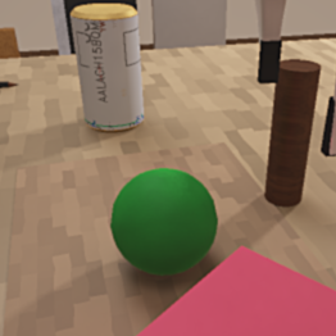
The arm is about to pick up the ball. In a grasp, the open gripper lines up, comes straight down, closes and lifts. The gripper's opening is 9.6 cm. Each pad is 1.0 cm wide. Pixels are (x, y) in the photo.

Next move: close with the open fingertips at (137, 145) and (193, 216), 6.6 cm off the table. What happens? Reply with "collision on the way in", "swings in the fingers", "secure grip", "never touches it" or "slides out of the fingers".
slides out of the fingers
